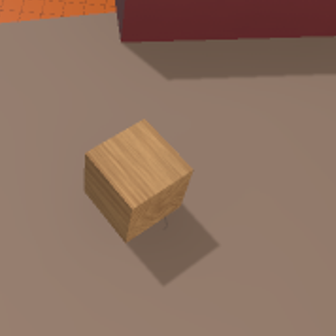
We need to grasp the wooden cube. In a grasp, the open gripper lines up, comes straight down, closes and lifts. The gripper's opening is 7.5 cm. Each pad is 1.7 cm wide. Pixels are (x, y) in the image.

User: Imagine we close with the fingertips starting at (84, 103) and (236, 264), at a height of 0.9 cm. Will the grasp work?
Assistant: Yes
